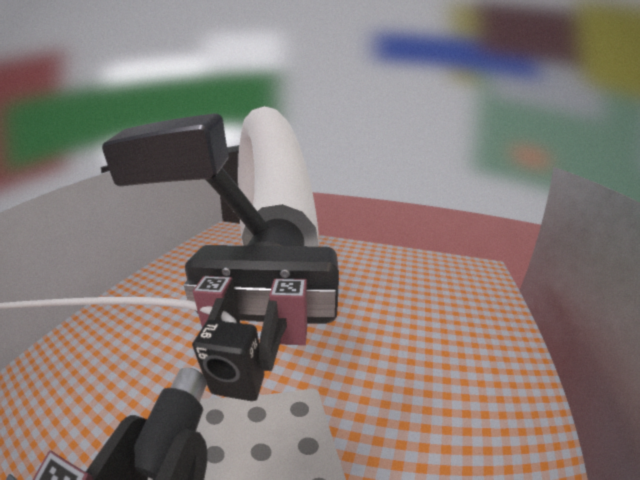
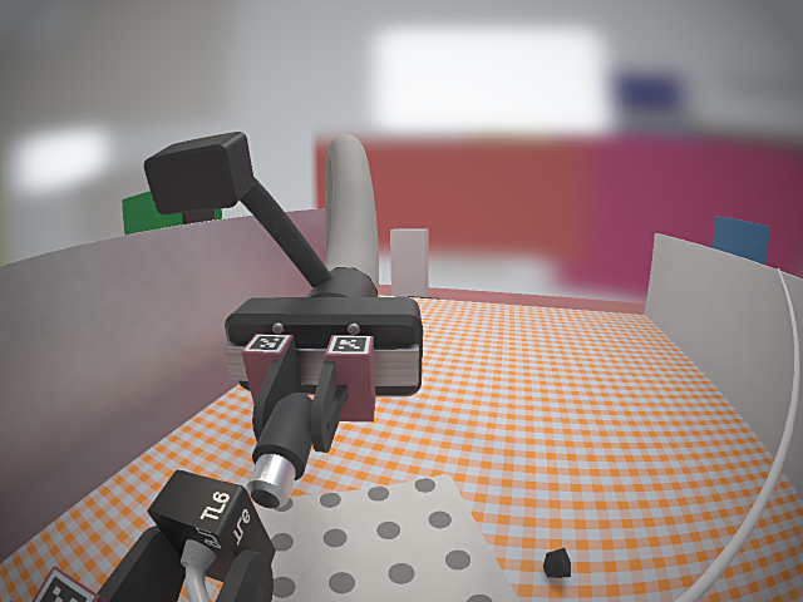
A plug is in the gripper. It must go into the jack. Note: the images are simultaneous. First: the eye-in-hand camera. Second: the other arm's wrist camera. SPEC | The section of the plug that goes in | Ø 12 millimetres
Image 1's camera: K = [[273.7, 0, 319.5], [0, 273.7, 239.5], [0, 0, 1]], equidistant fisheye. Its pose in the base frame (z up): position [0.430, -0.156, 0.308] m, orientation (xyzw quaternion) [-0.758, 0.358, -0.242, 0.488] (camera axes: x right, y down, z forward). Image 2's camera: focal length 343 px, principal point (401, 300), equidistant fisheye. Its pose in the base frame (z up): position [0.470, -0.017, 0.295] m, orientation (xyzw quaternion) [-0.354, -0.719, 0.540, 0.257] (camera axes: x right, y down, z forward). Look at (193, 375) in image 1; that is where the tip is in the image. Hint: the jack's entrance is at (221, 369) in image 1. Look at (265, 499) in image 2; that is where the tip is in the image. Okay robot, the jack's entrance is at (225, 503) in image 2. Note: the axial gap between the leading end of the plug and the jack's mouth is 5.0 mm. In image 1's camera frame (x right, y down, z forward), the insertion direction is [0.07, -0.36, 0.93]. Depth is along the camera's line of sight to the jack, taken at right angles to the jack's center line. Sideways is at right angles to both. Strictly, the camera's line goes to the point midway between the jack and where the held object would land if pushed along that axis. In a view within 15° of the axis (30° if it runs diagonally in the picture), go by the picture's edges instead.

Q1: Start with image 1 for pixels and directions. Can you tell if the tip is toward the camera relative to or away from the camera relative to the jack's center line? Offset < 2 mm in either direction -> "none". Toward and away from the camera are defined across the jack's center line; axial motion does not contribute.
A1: away
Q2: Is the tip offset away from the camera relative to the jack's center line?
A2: yes
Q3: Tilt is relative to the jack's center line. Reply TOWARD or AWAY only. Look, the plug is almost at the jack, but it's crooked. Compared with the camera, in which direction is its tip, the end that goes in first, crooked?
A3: AWAY
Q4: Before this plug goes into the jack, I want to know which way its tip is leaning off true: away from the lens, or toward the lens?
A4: Away from the lens
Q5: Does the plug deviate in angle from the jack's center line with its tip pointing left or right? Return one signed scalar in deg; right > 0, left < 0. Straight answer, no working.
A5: -3
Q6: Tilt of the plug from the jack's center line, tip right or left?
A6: left
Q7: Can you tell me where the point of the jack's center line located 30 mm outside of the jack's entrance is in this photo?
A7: (192, 432)
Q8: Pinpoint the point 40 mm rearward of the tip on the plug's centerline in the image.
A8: (156, 463)
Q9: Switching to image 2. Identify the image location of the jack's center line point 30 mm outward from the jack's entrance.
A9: (263, 435)
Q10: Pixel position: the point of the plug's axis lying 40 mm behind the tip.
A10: (297, 412)
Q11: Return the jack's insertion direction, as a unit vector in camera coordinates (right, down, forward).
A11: [-0.05, 0.33, -0.94]
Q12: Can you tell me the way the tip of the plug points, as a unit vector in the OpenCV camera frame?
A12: [0.01, 0.33, -0.94]
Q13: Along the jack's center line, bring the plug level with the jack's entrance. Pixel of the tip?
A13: (258, 513)
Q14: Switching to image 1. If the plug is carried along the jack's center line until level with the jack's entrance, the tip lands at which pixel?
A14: (198, 366)
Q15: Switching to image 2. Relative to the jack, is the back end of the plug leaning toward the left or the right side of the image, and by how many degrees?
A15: Toward the left side, 3 degrees
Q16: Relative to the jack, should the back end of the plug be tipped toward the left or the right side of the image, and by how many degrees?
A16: Toward the right side, 3 degrees
